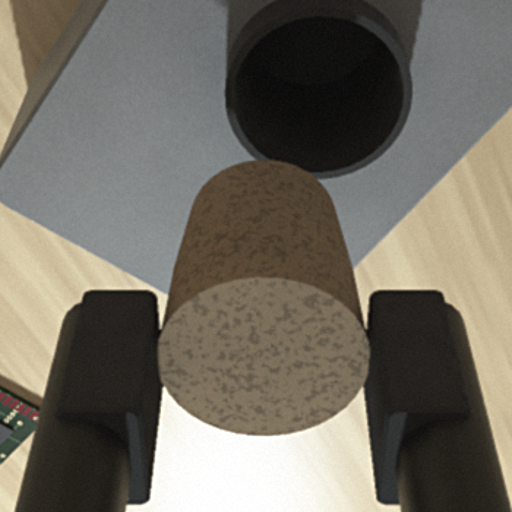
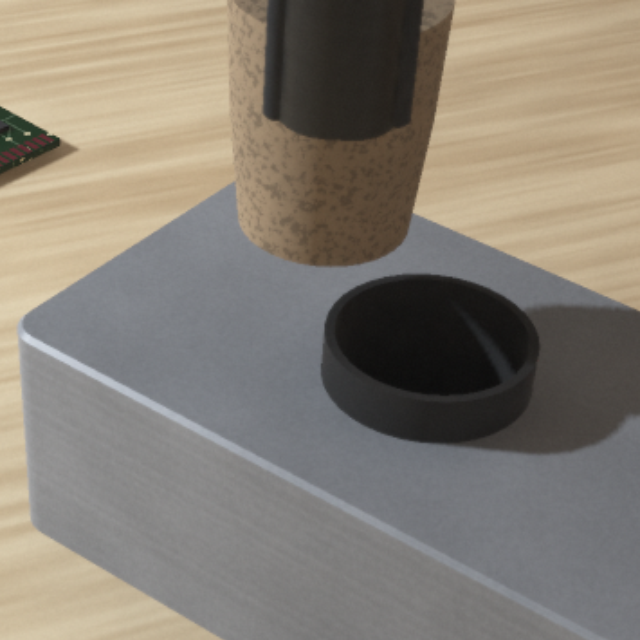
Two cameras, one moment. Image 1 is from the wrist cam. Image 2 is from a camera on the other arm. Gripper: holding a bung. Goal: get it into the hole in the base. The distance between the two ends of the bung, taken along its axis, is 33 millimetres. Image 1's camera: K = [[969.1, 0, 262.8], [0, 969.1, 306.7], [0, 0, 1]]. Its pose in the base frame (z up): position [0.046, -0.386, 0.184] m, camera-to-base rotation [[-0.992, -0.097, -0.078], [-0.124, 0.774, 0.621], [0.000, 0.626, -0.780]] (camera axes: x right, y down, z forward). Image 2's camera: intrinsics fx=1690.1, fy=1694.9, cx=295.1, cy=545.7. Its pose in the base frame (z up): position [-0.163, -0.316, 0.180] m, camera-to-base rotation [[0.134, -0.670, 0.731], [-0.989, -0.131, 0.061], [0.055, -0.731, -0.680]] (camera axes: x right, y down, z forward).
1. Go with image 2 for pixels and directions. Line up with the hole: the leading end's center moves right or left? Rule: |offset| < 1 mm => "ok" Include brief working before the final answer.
Leading end at [323, 218], hole at [432, 334]
Gap along the axis ≈ 12.0 mm
Pushed straight in, it lands at [318, 292]
Its miss has a component of 117.8 px left
Scale that way ≈ 7.18 px/mm
Offset = 117.8 / 7.18 = 16.4 mm
Answer: right
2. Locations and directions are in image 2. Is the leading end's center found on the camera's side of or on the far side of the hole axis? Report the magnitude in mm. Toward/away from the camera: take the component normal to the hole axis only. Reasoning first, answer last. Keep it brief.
Image 2: leading end at [323, 218], hole at [432, 334]
Image 1: leading end at [263, 224], hole at [318, 98]
Let g be the gap along the axis, d the offset away from image 2's camera, and s the offset to the right in image 2
s ≈ -16.4 mm
In image 2 it looks 13.7 mm out along the axis: 0.82 g + 0.58 d + 0.02 s = 13.7
In image 1 it looks -10.6 mm across the axis (right is positive): -0.98 d + 0.21 s = -10.6
Solving: g = 11.9 mm, d = 7.3 mm
Answer: far side, 7.3 mm
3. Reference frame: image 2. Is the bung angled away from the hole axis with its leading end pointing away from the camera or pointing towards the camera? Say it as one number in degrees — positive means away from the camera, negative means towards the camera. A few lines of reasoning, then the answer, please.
If it were straight, the bung would be seen about 58° from end-on
It's seen about 58° from end-on
Its tail end leans 58 - 58 = 0°
Answer: 0
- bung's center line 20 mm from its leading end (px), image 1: [263, 302]
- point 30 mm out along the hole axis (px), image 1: [328, 201]
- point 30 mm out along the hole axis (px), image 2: [458, 139]
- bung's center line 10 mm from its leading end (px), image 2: [328, 153]
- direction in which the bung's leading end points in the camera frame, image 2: [-0.05, 0.73, 0.68]
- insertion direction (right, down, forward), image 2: [-0.05, 0.73, 0.68]
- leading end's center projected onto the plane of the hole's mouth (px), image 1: [263, 184]
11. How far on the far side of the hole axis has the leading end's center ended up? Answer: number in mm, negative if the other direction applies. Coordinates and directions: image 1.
15.2
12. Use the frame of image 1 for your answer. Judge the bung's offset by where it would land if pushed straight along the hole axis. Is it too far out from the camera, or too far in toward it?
Too far out from the camera, 15.2 mm.
